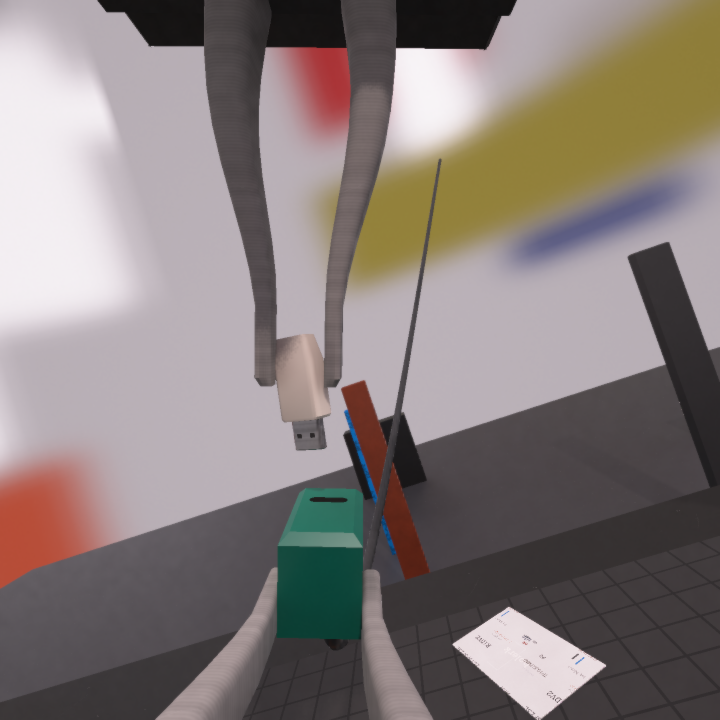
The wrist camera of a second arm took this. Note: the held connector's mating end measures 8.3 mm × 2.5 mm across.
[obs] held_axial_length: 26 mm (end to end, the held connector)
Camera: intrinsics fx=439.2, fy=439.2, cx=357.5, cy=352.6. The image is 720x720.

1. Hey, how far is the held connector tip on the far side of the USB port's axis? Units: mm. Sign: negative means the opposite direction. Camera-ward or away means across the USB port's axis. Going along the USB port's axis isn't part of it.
0

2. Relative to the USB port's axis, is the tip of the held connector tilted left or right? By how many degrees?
right, 9.1°

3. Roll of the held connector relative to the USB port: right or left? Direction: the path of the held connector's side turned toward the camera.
left

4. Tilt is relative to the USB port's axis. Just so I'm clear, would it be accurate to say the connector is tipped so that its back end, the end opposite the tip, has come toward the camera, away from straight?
No

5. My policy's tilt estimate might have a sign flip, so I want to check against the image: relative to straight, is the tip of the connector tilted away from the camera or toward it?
The tip is tilted toward the camera.

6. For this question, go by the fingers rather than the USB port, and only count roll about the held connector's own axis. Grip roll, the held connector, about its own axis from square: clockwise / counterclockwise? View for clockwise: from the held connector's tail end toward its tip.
clockwise

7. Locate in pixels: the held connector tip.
(311, 449)

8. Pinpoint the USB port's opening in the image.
(328, 499)

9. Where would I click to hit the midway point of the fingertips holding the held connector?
(299, 385)

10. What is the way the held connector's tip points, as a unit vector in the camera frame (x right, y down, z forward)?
[0.15, 0.99, -0.04]

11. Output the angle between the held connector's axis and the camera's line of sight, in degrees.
80.9°

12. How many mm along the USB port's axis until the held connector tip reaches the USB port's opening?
12 mm

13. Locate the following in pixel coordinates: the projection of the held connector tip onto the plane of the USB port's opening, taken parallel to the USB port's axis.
(310, 499)

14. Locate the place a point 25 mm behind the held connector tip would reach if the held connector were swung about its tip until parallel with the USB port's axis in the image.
(312, 340)
